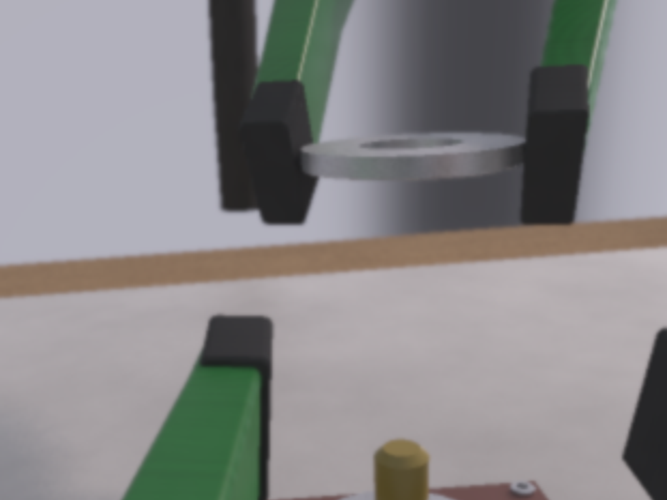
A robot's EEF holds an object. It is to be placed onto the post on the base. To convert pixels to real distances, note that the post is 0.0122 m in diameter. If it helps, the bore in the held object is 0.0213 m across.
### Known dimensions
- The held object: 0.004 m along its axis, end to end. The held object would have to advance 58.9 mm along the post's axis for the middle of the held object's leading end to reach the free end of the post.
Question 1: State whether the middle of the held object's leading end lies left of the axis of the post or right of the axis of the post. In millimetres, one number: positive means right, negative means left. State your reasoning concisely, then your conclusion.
Bottom at [410, 165], post at [401, 447]
Gap along the axis ≈ 58.9 mm
Pushed straight on, it lands at [406, 425]
Its miss has a component of 4.4 px right
Scale that way ≈ 4.47 px/mm
Offset = 4.4 / 4.47 = 1.0 mm
=> 1.0
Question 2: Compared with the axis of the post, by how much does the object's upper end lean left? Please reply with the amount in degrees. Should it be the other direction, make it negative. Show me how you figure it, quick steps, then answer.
Bottom at [410, 165]
10 mm back along its center line: [410, 113]
If it were straight, that would be at [410, 113]
The difference has a component of 0.0 px left
At about 5.11 px/mm, that's 0.0 / 5.11 = 0.0 mm
Its upper end leans asin(0.0 / 10) = 0° that way
=> 0
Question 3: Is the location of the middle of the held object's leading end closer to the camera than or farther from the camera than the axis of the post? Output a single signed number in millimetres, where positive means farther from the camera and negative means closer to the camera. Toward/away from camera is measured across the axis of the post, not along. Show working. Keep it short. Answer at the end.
Bottom at [410, 165], post at [401, 447]
Gap along the axis ≈ 58.9 mm
Pushed straight on, it lands at [406, 425]
Its miss has a component of 22.0 px farther from the camera
Scale that way ≈ 1.96 px/mm
Offset = 22.0 / 1.96 = 11.2 mm
=> 11.2
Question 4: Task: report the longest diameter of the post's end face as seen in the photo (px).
38 px
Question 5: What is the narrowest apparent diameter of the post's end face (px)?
17 px
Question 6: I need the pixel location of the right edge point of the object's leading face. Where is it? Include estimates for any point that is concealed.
[522, 161]
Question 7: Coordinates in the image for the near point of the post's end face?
[401, 456]
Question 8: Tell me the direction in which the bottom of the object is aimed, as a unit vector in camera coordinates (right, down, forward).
[0.05, 0.92, 0.38]
